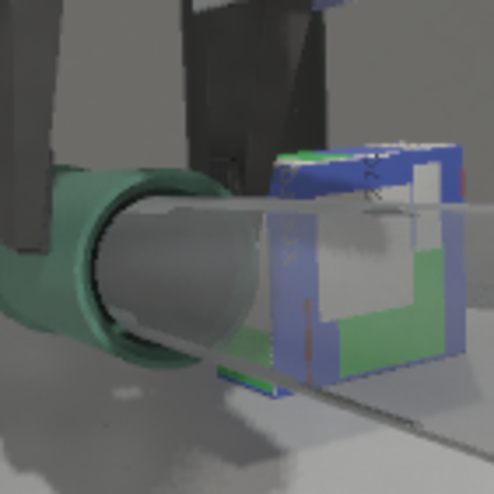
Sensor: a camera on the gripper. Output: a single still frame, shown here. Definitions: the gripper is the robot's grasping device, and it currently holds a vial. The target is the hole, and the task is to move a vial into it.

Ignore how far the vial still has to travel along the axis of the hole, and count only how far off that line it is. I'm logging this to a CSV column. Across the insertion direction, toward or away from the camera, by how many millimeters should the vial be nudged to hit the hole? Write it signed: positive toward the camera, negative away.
-2.6
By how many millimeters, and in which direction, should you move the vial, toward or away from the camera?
2.6 mm away from the camera
